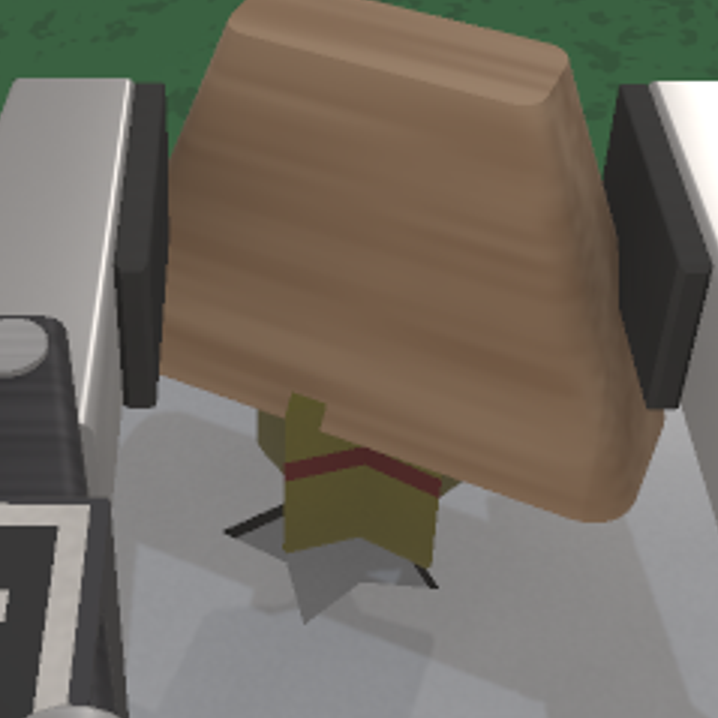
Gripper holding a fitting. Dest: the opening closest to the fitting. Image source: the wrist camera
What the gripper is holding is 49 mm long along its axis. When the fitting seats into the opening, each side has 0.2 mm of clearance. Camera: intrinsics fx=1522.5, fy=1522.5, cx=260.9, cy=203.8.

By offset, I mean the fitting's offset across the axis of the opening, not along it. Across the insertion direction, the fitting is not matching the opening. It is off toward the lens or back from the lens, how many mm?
Toward the lens, 2.2 mm.
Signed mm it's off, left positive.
-2.3 mm
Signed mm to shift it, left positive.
2.3 mm
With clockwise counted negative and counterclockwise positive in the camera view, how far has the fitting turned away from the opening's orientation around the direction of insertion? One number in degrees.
-25.7°
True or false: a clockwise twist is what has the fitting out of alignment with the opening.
True
